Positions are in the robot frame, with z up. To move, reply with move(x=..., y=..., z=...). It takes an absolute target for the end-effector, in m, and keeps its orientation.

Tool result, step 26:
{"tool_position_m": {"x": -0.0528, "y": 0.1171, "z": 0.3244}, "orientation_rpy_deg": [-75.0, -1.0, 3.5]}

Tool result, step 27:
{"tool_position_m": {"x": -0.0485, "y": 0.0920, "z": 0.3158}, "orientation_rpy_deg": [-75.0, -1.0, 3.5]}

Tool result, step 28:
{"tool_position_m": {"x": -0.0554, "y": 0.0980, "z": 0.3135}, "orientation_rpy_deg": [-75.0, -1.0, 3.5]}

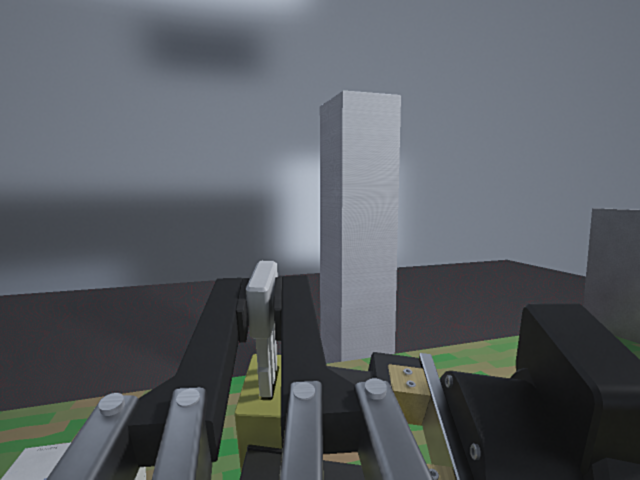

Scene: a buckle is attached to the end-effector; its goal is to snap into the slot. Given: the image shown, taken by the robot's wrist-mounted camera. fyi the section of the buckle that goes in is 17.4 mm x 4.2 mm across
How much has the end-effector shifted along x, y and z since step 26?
{"x": -0.0026, "y": -0.0191, "z": -0.0109}
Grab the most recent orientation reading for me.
[-75.0, -1.0, 3.5]
